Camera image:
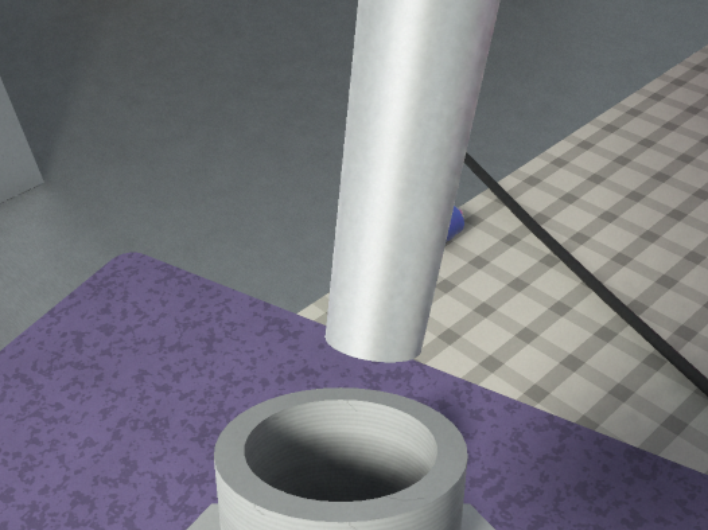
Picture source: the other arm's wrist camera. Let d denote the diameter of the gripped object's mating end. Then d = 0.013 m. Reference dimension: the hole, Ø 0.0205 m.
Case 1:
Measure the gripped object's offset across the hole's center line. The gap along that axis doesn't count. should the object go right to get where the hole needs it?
no

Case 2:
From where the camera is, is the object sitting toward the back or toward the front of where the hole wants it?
back

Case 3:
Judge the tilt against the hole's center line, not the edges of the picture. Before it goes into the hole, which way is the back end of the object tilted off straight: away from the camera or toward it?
The back end is tilted 3° away from the camera.

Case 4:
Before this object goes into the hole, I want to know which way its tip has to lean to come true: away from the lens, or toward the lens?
Away from the lens

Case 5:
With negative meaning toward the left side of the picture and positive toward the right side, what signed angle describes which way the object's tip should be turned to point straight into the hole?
+7°

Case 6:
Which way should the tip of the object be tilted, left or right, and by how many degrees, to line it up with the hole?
Right, 7 degrees

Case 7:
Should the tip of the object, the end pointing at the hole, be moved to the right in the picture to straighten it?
Yes
